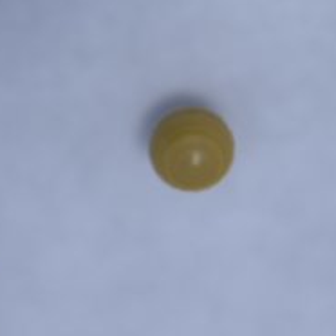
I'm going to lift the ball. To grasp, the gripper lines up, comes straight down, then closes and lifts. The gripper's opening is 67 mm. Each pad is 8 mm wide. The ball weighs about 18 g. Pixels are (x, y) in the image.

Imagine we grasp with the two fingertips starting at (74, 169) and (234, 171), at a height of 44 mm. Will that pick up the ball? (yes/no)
no
